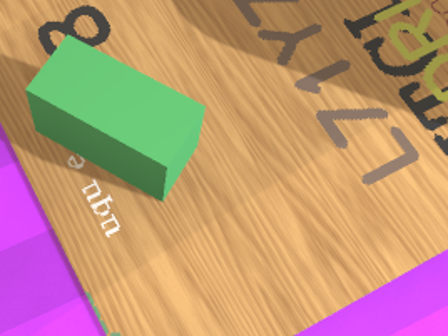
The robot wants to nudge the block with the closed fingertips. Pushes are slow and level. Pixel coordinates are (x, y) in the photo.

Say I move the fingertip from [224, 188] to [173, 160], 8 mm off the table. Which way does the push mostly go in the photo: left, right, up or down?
left

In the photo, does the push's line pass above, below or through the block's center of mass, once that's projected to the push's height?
Through it

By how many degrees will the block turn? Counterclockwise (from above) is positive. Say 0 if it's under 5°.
0
